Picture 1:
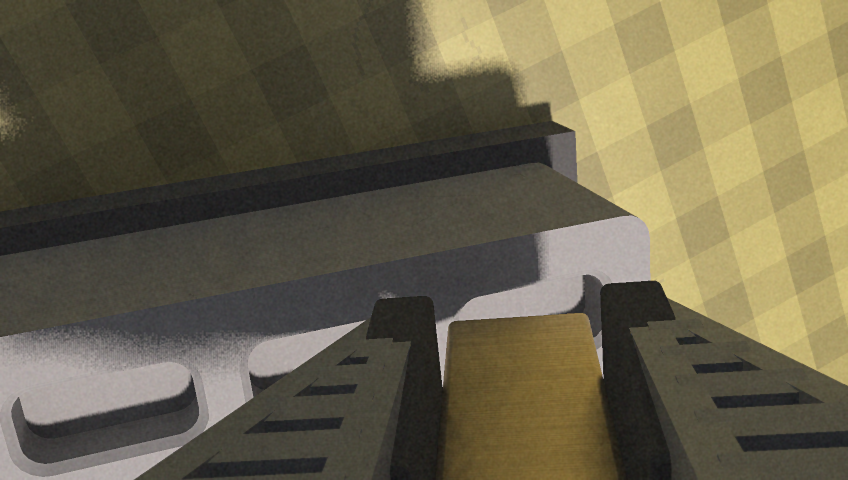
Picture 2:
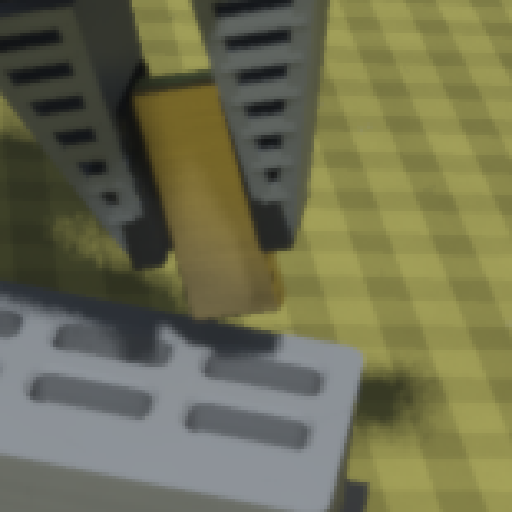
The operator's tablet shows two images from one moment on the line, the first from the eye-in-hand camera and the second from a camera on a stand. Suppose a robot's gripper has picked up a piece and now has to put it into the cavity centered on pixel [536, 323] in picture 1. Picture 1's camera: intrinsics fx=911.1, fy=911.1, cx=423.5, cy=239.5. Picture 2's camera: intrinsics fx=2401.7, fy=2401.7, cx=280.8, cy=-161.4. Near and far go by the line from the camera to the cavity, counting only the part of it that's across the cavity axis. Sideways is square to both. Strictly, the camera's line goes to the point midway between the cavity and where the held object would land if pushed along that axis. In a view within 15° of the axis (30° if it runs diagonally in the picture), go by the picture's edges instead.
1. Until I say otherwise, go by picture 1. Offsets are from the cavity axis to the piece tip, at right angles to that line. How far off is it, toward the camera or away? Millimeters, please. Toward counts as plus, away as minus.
+6 mm
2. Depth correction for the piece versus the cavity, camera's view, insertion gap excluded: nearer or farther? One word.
farther
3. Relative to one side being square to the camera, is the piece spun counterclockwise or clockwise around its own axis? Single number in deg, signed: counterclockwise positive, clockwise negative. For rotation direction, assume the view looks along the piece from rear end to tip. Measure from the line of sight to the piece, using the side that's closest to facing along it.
0
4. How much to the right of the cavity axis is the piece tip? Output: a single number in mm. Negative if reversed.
-3
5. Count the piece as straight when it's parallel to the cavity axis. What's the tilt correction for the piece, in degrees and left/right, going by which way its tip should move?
16° left
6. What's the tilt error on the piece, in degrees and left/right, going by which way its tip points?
16° right
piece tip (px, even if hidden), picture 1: (518, 335)
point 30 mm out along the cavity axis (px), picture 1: (658, 443)
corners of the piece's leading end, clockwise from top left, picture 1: (456, 324), (579, 316), (581, 346), (459, 353)
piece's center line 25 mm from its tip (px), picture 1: (528, 461)
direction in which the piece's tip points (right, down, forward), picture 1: [0.06, -0.35, 0.93]
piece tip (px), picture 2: (240, 310)
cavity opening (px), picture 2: (264, 369)
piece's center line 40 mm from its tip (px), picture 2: (183, 98)
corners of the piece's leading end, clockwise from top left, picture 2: (202, 309), (282, 299), (278, 311), (198, 321)
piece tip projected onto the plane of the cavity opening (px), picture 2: (234, 353)
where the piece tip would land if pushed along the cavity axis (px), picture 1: (493, 308)
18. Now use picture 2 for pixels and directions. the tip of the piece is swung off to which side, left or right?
right
